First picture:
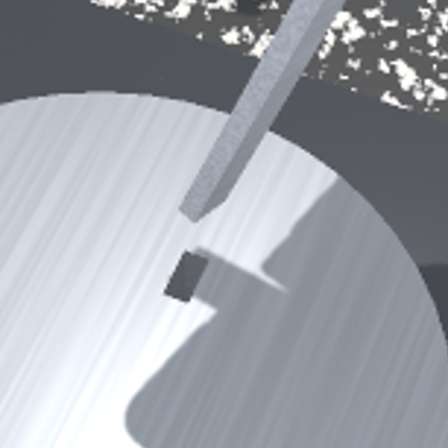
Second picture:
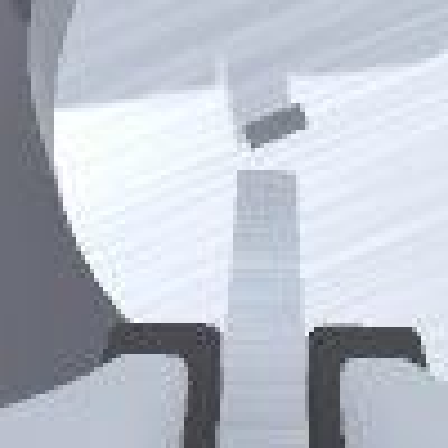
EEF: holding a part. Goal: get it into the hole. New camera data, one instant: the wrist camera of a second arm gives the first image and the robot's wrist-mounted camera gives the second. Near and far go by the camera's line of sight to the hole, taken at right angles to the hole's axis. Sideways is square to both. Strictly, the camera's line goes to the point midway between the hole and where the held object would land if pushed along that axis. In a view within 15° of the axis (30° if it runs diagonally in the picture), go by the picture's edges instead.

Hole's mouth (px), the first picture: (186, 276)
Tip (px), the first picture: (201, 206)
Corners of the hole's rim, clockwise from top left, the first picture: (184, 250), (209, 259), (188, 303), (162, 294)
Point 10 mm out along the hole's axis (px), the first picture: (187, 238)
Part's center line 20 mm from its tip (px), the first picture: (258, 107)
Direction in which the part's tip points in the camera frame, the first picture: [-0.35, 0.46, 0.81]
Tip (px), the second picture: (267, 182)
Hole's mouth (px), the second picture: (275, 126)
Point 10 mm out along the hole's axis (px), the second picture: (298, 162)
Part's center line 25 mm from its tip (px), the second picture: (265, 256)
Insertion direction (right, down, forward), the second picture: [-0.28, -0.46, 0.84]
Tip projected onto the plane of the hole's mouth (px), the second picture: (242, 139)
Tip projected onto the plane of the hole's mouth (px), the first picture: (199, 251)
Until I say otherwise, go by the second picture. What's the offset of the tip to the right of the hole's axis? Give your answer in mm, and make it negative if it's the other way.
-4.6
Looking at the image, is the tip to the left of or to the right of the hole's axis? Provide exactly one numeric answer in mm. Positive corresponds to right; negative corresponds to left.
-4.6
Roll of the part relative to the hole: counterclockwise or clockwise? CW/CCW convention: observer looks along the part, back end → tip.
Clockwise
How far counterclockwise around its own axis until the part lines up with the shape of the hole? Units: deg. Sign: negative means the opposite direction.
+19.1
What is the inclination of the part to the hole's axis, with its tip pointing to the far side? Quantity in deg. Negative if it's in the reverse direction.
+18.1
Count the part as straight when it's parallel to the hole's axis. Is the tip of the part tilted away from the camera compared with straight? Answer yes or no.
yes
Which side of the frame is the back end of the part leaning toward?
Left
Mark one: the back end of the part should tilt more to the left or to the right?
right
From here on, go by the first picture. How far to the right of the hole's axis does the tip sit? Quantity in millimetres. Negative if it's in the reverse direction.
+1.8
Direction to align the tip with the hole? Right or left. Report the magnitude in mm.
1.8 mm left
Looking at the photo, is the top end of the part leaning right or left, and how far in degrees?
Right, 19.3°
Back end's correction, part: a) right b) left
b
